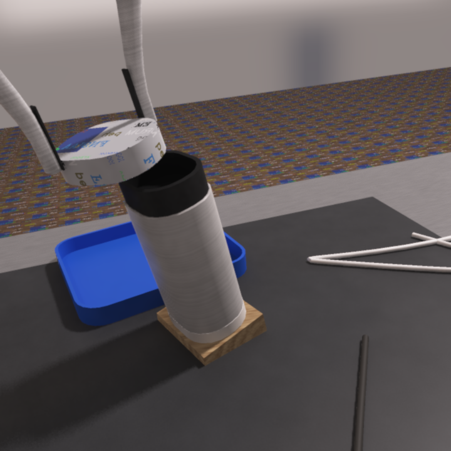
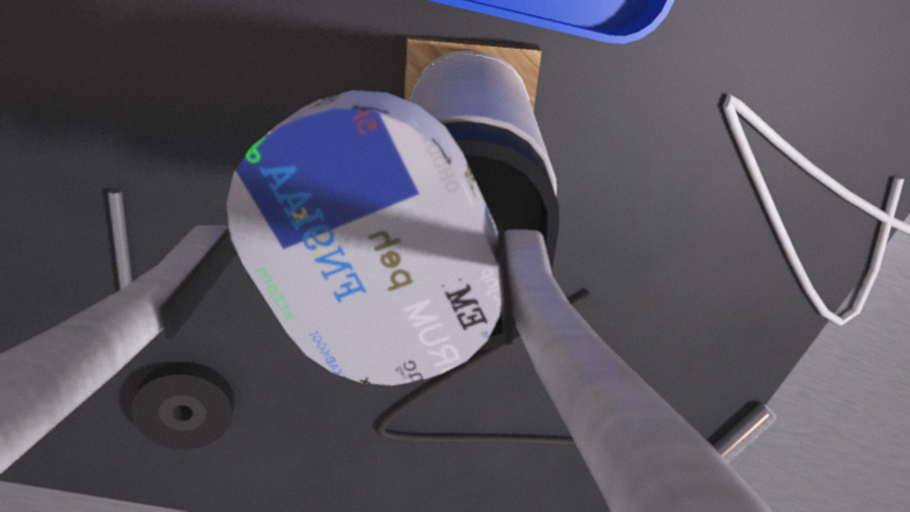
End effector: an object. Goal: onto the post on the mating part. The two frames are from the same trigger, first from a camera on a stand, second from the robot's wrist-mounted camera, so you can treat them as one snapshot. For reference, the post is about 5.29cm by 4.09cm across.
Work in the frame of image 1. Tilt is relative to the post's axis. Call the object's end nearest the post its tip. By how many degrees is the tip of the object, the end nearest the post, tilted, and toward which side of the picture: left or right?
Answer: 2° to the right
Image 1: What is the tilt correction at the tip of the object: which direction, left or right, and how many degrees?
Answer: Left, 2°
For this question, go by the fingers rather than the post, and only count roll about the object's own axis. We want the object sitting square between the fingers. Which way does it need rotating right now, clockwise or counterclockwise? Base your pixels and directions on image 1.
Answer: It needs rotating clockwise, by 25°.
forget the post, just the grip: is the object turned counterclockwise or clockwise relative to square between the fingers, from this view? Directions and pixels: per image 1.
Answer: counterclockwise
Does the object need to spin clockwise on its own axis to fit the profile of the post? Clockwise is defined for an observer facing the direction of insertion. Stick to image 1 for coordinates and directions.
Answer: Yes
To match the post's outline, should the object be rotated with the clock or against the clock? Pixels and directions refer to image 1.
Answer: with
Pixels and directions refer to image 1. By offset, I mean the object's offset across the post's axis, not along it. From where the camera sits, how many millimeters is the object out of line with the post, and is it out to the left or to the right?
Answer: 20 mm, to the left
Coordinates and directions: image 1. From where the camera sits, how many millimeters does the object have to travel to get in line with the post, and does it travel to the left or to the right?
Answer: 20 mm, to the right
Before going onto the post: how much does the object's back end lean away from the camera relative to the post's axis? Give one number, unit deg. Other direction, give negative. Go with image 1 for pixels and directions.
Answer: -1
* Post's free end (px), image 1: (158, 169)
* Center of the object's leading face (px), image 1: (115, 163)
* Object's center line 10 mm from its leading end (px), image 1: (108, 146)
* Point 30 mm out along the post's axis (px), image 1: (140, 117)
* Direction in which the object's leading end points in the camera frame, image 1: [0.26, 0.80, 0.54]
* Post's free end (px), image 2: (464, 253)
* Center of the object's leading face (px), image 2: (379, 229)
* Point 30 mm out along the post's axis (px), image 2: (462, 324)
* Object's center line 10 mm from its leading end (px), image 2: (371, 250)
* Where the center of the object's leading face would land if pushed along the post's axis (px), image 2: (385, 210)
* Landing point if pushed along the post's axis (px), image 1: (122, 180)
